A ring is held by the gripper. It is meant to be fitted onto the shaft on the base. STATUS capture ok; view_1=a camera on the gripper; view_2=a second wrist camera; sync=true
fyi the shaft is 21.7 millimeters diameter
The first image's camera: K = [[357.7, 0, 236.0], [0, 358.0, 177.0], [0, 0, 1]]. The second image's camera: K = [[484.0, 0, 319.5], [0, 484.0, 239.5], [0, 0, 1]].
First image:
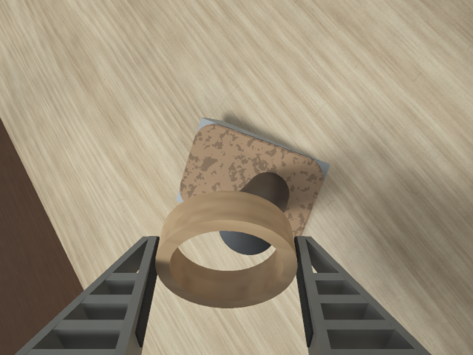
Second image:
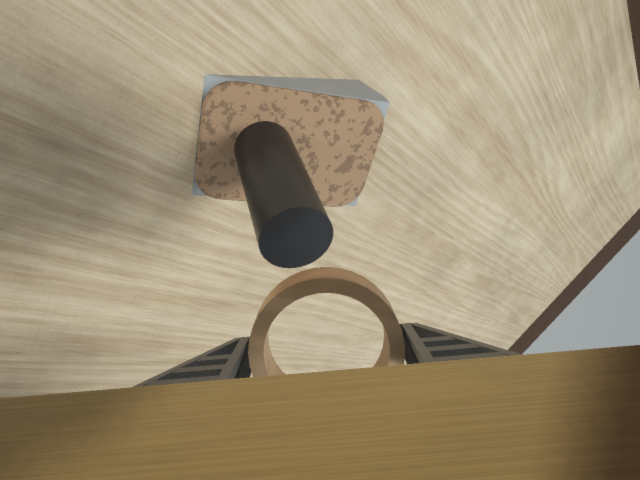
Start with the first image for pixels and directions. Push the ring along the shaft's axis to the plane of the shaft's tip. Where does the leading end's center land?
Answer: (248, 209)
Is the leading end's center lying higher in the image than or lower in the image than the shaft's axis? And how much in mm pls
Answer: higher, 6 mm
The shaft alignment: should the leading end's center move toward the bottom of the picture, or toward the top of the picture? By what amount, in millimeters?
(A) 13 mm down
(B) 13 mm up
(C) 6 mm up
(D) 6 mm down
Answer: D
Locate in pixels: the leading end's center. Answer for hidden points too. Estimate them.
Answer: (227, 238)
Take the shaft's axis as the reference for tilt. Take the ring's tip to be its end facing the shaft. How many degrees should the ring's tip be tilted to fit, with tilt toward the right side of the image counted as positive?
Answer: 11°
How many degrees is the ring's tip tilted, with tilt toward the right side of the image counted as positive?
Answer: -11°
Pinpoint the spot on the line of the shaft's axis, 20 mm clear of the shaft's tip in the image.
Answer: (235, 246)
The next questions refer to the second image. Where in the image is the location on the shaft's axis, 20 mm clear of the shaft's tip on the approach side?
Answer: (314, 287)
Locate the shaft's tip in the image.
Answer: (296, 239)
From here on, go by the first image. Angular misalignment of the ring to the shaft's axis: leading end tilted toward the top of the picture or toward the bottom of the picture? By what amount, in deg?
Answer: up, 29°
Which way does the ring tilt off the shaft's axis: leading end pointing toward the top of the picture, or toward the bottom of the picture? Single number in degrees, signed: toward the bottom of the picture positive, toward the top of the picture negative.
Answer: -29
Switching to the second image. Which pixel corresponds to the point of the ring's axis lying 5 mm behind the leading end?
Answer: (326, 344)
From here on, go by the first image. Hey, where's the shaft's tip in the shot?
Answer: (247, 226)
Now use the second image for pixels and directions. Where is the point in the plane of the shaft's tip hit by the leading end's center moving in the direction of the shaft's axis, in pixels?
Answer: (297, 255)
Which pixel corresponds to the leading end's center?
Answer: (326, 336)
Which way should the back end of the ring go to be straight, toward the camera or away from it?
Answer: Away from the camera, by 31°.
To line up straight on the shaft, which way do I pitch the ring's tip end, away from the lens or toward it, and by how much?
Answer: Toward the lens, 31°
